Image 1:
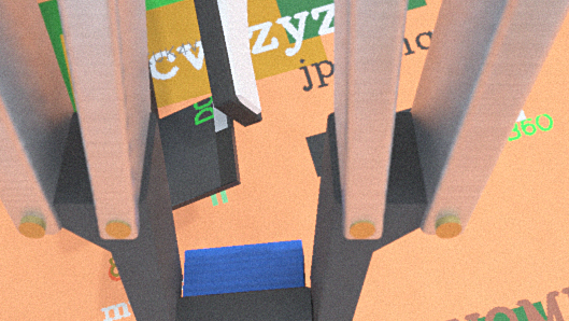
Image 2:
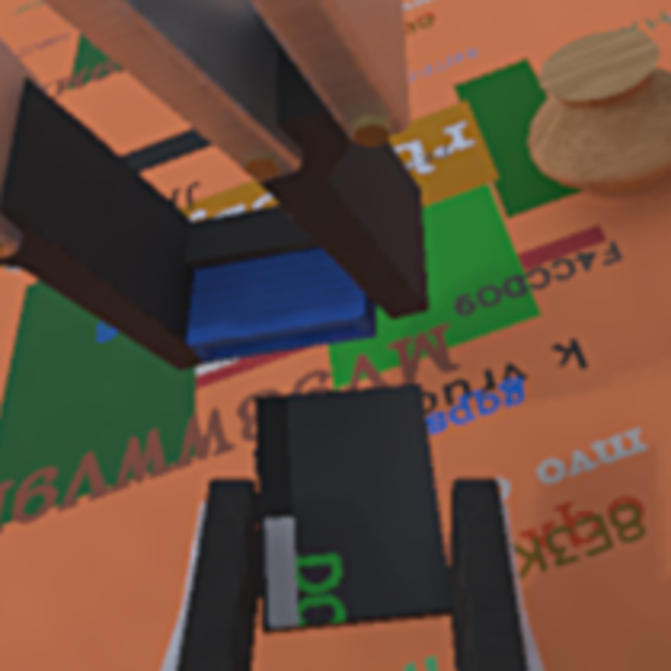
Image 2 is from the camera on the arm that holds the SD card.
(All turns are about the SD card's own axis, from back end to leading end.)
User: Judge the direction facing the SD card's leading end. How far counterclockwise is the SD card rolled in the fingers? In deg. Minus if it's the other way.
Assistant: 0
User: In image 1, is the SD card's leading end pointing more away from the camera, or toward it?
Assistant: toward
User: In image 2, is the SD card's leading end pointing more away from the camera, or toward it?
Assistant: away
